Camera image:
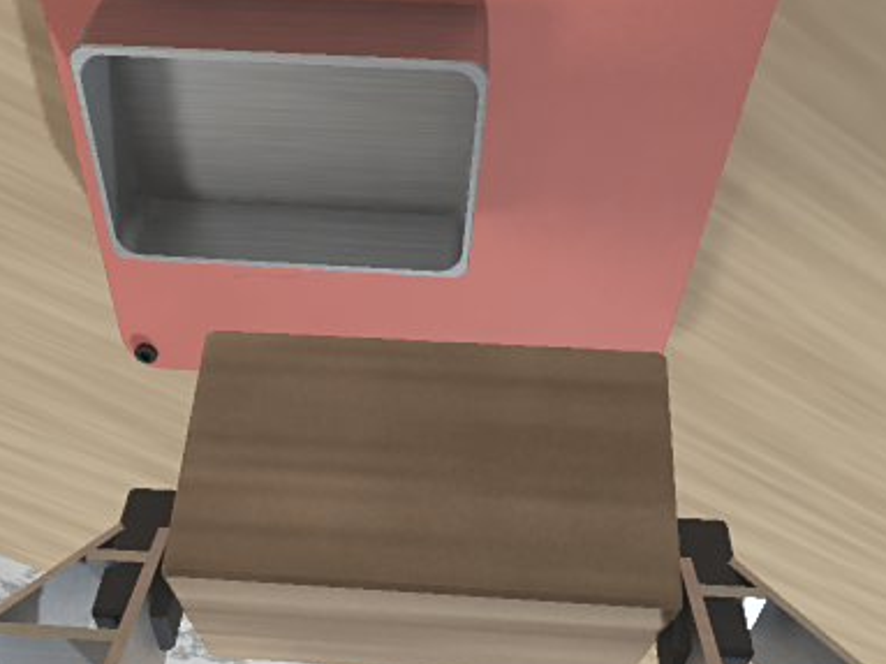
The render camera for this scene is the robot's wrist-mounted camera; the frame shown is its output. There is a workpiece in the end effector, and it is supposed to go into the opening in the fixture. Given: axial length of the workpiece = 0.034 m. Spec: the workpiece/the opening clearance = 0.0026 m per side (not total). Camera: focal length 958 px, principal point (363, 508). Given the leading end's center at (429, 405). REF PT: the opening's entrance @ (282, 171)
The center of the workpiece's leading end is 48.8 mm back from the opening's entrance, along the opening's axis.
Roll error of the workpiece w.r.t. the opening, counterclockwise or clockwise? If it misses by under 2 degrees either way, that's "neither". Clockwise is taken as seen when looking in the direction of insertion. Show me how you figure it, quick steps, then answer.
Across its leading end, its midline runs from (229, 394) to (634, 416)
Matched to the opening, that would run from (229, 392) to (633, 418)
So it's rolled about 1° counterclockwise
Final answer: neither
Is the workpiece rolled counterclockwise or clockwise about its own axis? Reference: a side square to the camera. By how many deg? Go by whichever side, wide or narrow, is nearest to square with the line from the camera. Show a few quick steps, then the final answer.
Across its leading end, its midline runs from (229, 394) to (634, 416)
Square to the camera, that would run from (229, 394) to (634, 416)
So it's rolled about 0°
Final answer: 0 degrees
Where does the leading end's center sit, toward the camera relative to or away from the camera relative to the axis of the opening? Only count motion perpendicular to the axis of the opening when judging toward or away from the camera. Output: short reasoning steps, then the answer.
Leading end at (429, 405), opening at (282, 171)
Gap along the axis ≈ 48.8 mm
Pushed straight in, it lands at (439, 209)
Its miss has a component of 11.4 px away from the camera
Scale that way ≈ 5.2 px/mm
Offset = 11.4 / 5.2 = 2.2 mm
Final answer: away
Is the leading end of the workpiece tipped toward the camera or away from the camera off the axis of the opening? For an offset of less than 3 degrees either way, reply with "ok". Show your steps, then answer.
If it were straight, the workpiece would be seen about 44° from end-on
It's seen about 58° from end-on
Its back end leans 58 - 44 = 14° away from the camera, so its leading end points toward the camera
Final answer: toward
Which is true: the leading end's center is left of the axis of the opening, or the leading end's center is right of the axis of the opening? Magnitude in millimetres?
27.6 mm right
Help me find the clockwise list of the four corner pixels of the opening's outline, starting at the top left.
(74, 53), (481, 72), (460, 272), (119, 253)
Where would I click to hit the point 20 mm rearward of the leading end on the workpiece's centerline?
(421, 534)
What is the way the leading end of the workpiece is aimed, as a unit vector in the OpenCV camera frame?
[0.08, -0.90, 0.43]
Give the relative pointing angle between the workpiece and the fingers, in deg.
14
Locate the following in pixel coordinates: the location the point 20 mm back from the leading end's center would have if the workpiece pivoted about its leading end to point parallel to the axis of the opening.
(423, 514)
